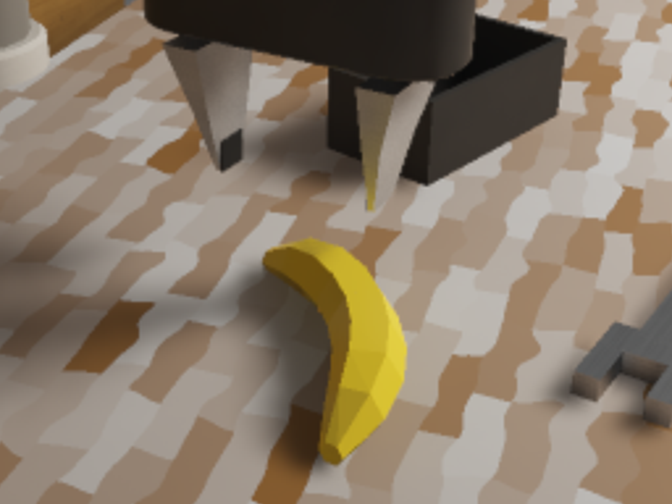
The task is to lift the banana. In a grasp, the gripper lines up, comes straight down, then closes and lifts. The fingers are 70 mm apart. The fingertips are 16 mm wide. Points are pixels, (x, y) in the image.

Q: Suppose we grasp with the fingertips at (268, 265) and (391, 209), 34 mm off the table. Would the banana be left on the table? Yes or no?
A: Yes
